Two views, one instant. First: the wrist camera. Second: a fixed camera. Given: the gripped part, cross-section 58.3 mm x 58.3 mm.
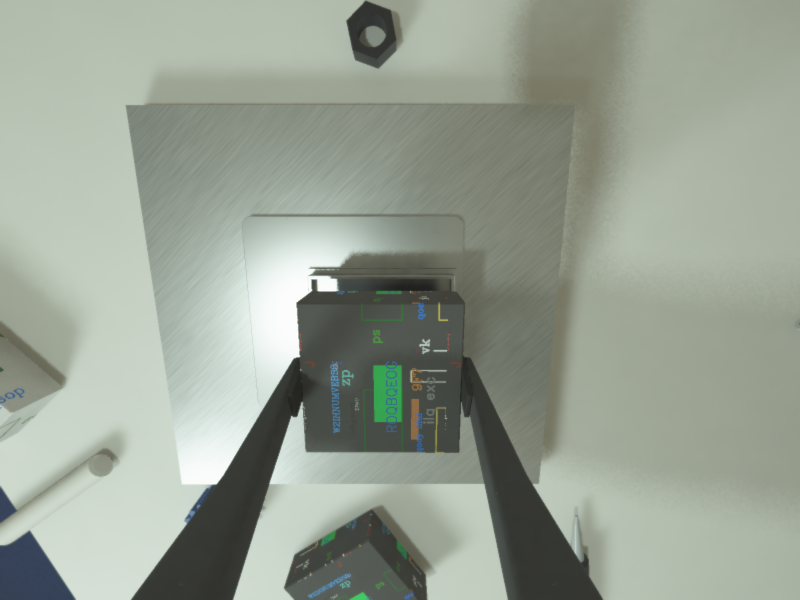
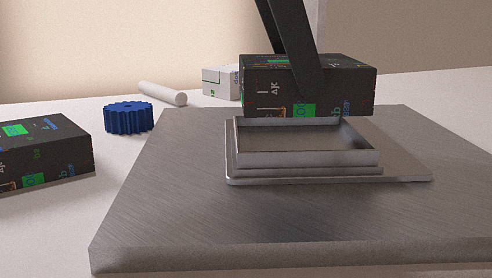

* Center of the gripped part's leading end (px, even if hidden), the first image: (384,359)
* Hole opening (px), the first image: (381,346)
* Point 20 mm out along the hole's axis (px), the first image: (379,362)
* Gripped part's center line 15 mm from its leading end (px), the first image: (382,373)
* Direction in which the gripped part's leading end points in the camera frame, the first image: [0.01, -0.21, 0.98]
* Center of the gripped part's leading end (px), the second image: (297,102)
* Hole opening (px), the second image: (296,130)
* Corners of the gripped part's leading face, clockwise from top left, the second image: (240,92), (338,91), (371,116), (245,118)
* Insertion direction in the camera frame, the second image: [0.00, 0.95, 0.30]
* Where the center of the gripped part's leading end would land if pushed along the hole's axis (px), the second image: (296,131)
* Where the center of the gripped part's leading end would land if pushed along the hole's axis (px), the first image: (385,346)
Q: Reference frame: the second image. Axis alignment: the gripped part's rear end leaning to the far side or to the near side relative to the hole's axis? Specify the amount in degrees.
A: 0°
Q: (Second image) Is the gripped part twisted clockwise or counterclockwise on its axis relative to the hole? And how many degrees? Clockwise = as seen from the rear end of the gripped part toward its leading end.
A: 0°
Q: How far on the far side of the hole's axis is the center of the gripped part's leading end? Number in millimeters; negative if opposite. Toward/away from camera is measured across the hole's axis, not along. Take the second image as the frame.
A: -1.8
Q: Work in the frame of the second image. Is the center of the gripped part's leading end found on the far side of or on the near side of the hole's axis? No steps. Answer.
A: Near side
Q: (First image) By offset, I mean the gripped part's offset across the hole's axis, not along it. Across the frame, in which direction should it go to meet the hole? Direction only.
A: left
